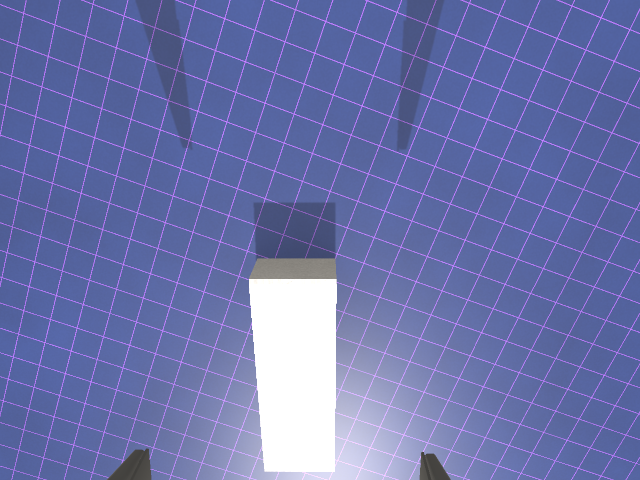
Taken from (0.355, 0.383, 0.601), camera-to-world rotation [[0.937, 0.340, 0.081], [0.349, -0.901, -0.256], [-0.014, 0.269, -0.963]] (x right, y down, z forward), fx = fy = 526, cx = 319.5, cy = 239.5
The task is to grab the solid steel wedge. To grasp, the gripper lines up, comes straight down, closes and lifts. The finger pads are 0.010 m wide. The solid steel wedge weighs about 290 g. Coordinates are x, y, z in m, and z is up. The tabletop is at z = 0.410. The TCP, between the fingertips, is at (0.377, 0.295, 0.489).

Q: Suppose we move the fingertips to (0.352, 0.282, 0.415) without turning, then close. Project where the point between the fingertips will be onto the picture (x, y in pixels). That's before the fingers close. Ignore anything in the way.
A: (227, 344)

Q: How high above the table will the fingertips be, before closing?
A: 0.005 m

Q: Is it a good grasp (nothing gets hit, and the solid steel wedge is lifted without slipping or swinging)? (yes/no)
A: no

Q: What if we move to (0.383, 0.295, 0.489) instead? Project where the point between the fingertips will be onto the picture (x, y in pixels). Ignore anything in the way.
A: (308, 474)

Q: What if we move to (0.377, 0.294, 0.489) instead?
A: (283, 470)

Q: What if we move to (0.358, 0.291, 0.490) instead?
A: (205, 461)

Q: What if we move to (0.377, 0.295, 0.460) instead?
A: (292, 402)
